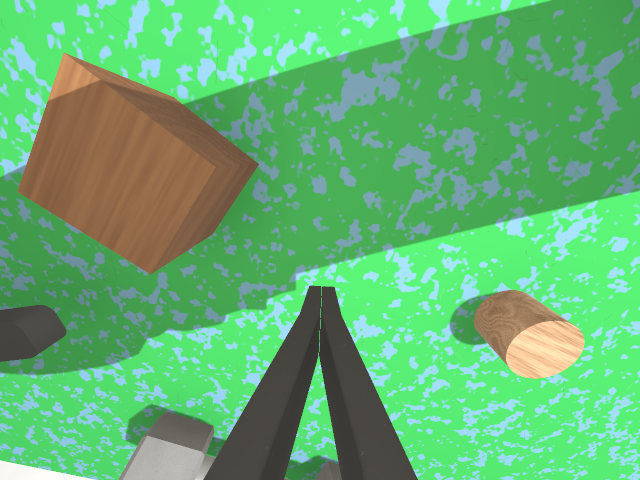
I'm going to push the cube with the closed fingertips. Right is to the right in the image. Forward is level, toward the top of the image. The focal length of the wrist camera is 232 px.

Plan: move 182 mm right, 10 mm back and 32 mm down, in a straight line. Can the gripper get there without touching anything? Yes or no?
No
